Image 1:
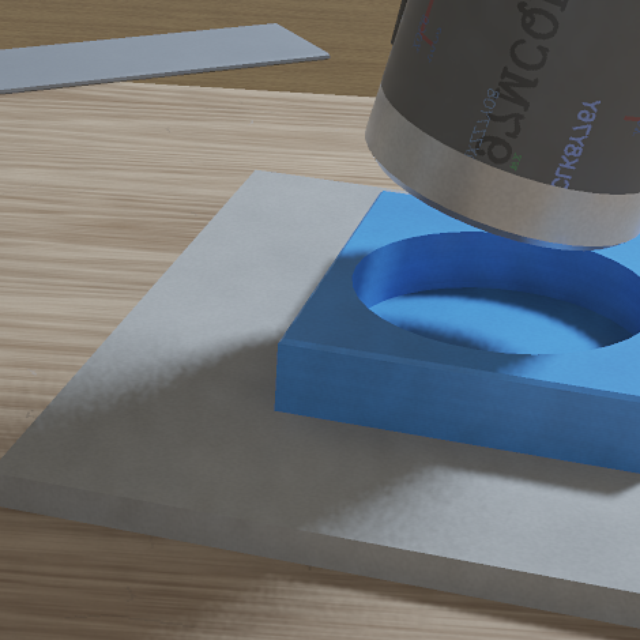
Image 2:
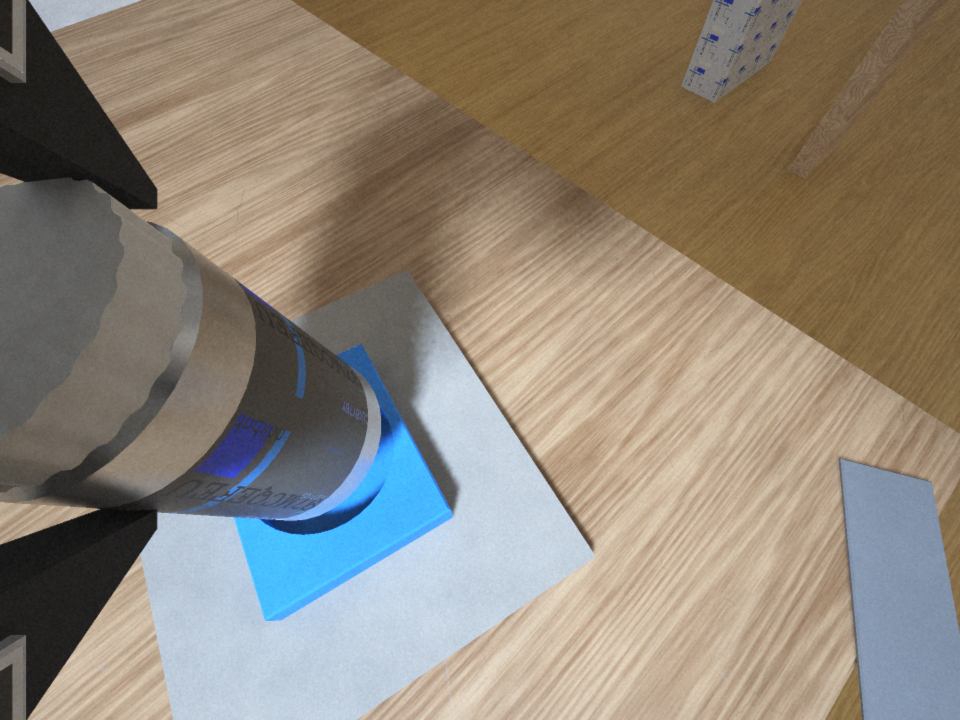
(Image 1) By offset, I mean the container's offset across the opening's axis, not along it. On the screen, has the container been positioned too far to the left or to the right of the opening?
It has been positioned too far to the left.
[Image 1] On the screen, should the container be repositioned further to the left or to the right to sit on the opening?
It should be repositioned further to the right.
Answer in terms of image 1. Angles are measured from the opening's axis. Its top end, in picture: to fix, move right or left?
left
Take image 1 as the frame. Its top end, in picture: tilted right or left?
right
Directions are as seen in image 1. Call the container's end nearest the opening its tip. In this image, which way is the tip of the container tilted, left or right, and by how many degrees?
Left, 14 degrees
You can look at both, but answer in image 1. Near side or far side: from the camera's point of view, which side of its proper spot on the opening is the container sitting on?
Far side
